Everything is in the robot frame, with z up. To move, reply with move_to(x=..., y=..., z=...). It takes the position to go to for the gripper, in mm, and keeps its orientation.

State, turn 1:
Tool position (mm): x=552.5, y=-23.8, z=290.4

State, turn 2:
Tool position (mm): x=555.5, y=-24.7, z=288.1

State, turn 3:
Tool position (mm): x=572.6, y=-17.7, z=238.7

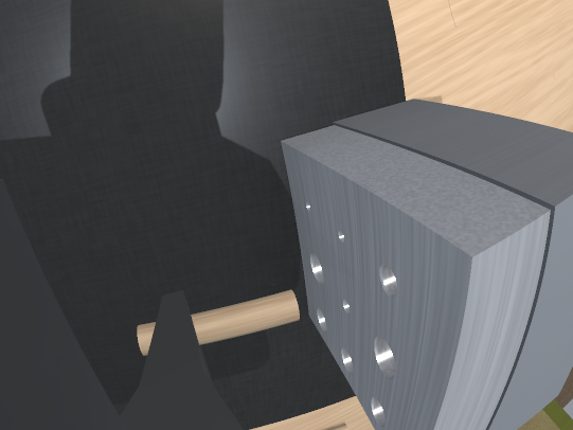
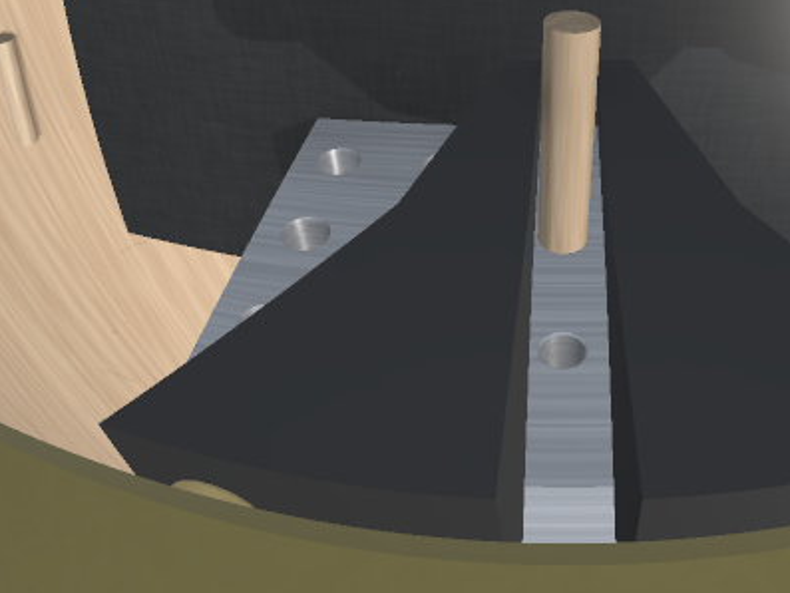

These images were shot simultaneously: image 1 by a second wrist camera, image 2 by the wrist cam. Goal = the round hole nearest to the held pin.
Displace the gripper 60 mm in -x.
move_to(x=512.6, y=-17.7, z=238.7)
